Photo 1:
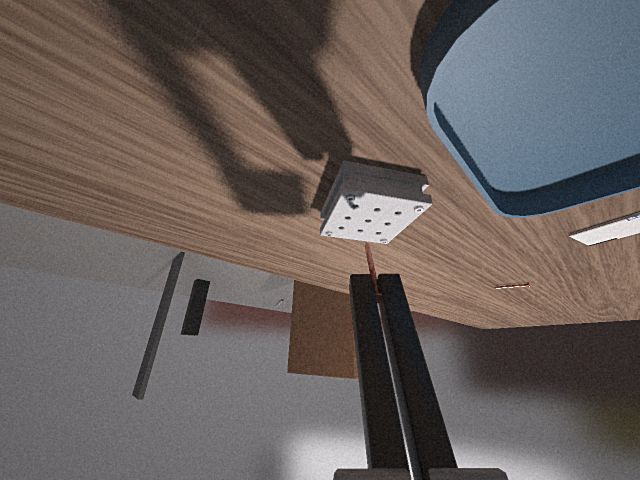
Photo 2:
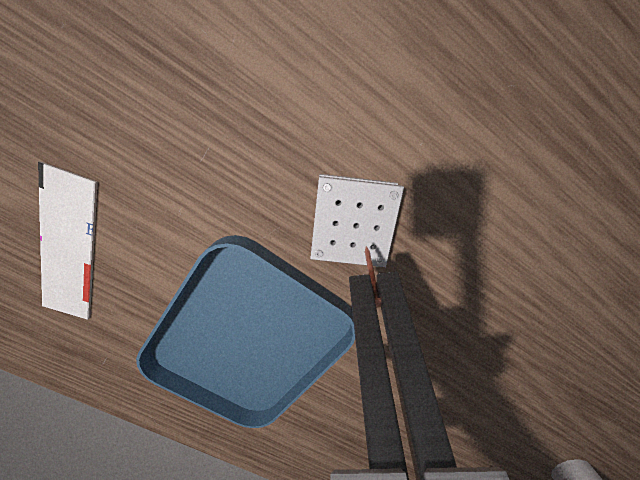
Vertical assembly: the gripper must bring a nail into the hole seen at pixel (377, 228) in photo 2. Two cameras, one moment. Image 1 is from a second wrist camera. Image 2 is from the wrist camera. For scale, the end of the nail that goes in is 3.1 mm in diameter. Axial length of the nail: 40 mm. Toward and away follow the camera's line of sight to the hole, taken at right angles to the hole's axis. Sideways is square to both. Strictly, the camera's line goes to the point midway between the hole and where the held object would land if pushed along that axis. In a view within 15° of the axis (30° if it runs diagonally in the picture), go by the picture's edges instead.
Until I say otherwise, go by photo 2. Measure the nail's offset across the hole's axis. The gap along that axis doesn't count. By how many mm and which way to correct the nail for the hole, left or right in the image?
11.0 mm right

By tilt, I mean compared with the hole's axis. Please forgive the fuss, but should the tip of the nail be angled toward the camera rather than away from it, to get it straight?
No

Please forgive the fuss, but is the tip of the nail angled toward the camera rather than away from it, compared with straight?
Yes

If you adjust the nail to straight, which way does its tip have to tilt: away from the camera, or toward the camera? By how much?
Away from the camera, 20 degrees

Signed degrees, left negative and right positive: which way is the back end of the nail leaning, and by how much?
-9°

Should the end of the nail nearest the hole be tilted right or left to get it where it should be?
left

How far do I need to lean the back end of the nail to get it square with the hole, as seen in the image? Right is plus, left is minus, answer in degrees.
9°
